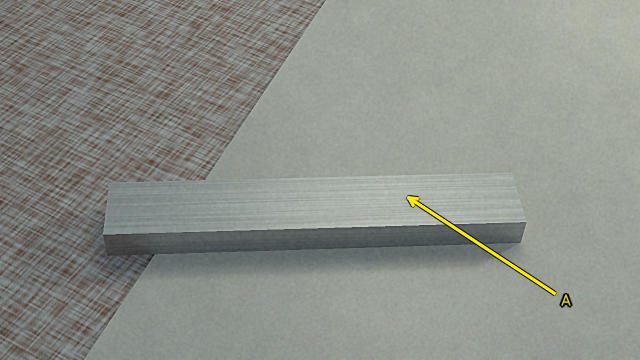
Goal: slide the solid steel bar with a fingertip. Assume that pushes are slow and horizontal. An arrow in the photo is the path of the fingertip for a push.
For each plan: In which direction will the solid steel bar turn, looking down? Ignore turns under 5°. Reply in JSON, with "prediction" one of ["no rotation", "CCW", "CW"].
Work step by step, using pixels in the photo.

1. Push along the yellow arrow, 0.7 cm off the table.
Center of mass: (315, 212)
Path: (554, 293) to (408, 197)
Looking along the push, its line passes 4.2 cm right of the center of mass.
Pushing on the right turns it counterclockwise.
Answer: {"prediction": "CCW"}
